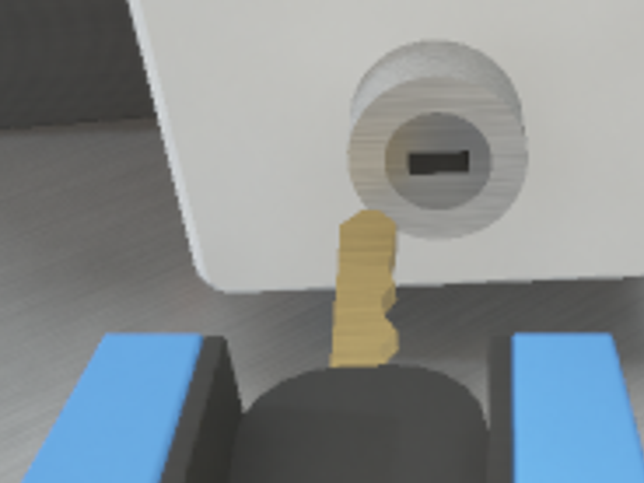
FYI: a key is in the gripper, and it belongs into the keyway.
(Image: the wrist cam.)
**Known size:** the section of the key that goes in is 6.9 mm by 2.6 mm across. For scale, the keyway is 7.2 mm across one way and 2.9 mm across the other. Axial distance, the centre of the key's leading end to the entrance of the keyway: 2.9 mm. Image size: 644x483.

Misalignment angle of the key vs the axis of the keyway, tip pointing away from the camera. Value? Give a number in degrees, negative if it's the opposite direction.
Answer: -0.4

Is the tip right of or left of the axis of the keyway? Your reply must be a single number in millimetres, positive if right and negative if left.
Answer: -8.1

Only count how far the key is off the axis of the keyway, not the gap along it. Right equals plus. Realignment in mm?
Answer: 8.1 mm

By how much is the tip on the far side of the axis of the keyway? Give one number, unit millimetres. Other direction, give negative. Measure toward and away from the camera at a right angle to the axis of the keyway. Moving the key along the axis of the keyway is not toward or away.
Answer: 6.1

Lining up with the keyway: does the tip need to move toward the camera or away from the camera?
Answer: toward

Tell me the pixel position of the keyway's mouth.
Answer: (438, 162)

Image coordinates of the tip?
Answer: (371, 219)

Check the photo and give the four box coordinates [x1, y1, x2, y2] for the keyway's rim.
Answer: [407, 150, 468, 174]

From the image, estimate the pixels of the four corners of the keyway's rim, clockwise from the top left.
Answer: (407, 152), (468, 150), (468, 172), (408, 174)
